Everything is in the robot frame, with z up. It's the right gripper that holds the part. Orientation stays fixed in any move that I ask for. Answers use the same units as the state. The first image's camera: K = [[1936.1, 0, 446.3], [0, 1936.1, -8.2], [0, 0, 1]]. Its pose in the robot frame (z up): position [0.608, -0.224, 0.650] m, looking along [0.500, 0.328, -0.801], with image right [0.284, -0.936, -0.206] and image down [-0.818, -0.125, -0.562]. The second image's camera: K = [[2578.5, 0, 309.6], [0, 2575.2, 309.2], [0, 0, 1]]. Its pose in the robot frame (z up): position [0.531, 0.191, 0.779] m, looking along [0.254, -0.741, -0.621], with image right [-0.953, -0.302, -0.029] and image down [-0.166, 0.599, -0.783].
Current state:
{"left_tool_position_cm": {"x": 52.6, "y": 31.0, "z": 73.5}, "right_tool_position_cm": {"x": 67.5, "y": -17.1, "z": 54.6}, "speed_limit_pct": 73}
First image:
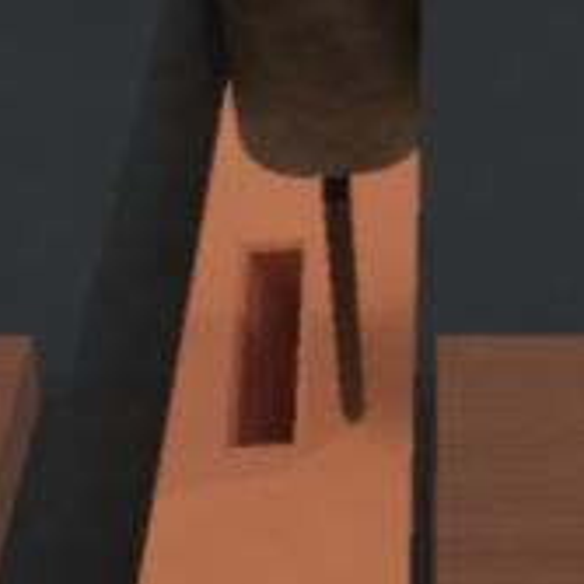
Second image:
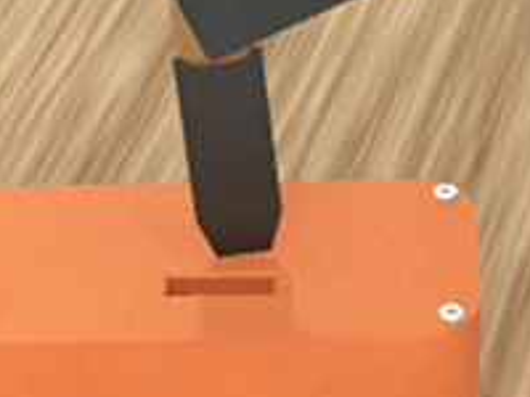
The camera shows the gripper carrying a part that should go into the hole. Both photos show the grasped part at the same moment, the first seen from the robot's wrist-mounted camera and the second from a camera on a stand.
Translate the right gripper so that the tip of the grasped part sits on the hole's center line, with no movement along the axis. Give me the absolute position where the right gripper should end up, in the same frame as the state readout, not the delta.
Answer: {"x": 67.7, "y": -16.2, "z": 54.6}
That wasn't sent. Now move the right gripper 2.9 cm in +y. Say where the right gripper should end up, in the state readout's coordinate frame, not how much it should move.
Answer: {"x": 67.5, "y": -14.2, "z": 54.6}
